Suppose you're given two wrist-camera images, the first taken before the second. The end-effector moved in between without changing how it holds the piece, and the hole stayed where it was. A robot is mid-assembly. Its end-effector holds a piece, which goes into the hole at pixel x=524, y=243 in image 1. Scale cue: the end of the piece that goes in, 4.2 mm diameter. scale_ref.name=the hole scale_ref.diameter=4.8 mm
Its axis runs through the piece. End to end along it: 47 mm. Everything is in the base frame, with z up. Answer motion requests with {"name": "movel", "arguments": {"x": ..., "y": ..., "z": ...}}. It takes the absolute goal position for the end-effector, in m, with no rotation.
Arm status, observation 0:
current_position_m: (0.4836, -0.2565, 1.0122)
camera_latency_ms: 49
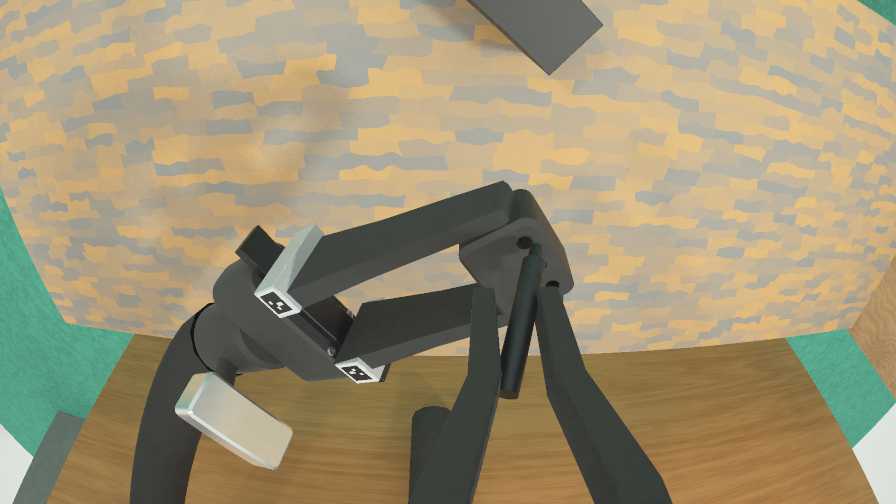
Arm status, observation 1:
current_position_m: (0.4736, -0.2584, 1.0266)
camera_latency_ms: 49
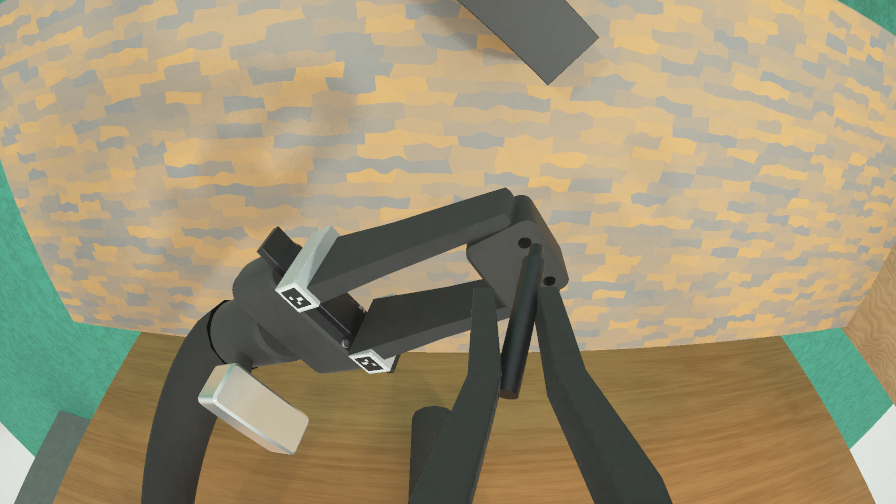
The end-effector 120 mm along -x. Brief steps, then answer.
Now at (0.4736, -0.2584, 1.0266)
Move by (-0.1200, 0.0000, 0.0000)
x: 0.4736 - 0.1200 = 0.3536
y: -0.2584 + 0.0000 = -0.2584
z: 1.0266 + 0.0000 = 1.0266
Answer: {"name": "movel", "arguments": {"x": 0.3536, "y": -0.2584, "z": 1.0266}}
